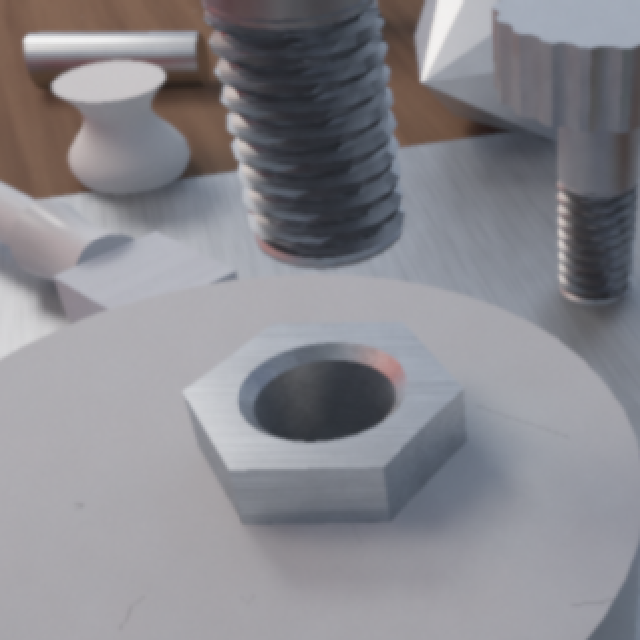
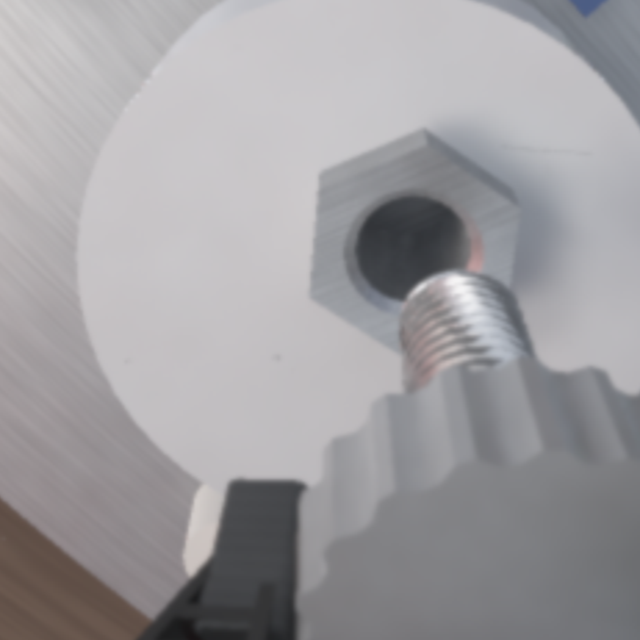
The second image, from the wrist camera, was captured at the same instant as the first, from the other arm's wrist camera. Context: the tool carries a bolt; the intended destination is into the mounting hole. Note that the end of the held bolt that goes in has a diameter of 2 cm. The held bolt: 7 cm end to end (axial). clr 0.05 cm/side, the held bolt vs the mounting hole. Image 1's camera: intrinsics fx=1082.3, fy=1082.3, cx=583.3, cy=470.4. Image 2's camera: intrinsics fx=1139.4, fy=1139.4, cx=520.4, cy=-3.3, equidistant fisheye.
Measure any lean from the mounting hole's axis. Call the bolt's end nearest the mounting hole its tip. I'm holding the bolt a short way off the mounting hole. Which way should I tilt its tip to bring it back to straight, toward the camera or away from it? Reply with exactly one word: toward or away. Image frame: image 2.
away

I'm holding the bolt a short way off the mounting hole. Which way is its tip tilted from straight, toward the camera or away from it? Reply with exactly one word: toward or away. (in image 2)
toward

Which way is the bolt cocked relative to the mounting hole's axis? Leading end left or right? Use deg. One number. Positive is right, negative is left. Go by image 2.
0

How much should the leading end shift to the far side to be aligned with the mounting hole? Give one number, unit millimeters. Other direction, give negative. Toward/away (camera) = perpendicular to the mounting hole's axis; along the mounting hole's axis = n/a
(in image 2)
-1
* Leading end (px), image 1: x=330, y=231
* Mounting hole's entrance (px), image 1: x=323, y=389
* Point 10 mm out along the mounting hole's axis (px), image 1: x=313, y=333
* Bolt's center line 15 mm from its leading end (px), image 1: x=312, y=123
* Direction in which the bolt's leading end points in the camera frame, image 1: [-0.01, 0.72, 0.69]
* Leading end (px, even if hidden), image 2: x=459, y=323
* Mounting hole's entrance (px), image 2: x=414, y=254
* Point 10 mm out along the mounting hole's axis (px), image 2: x=416, y=277
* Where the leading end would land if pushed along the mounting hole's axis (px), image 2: x=446, y=255
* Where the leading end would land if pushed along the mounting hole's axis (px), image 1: x=356, y=399

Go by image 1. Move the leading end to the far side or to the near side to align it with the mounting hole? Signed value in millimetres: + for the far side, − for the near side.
4

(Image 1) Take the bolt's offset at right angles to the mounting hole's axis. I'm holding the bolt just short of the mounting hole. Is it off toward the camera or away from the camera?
It's off toward the camera.

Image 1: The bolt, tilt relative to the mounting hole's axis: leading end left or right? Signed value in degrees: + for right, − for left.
1
